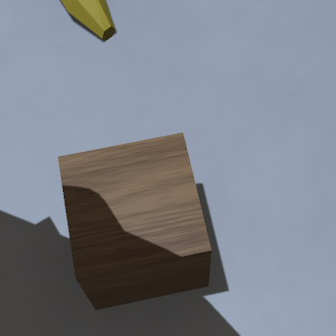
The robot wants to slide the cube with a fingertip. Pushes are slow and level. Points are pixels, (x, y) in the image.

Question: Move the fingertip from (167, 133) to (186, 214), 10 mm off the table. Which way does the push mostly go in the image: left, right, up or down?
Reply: down

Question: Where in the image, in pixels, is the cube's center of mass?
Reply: (137, 225)

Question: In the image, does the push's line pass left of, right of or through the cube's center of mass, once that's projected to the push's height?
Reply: Right of it

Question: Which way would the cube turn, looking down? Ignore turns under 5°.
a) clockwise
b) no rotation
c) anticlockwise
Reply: a
